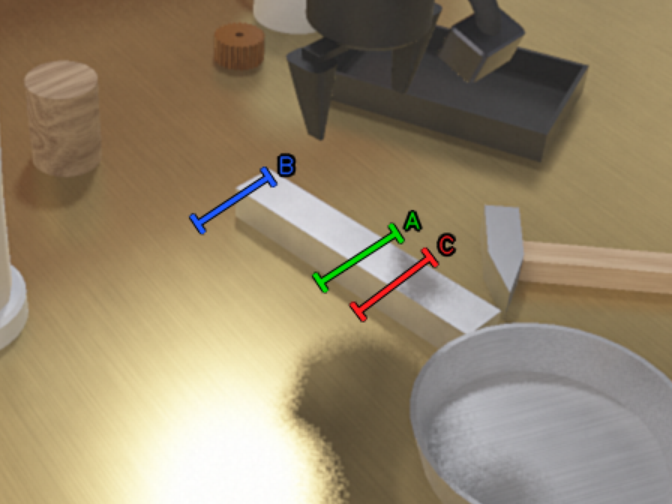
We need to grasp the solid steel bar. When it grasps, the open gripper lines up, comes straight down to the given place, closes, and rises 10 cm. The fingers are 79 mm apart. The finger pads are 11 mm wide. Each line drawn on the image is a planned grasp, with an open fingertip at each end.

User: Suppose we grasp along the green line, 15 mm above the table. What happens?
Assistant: It's held firmly, and lifts cleanly.
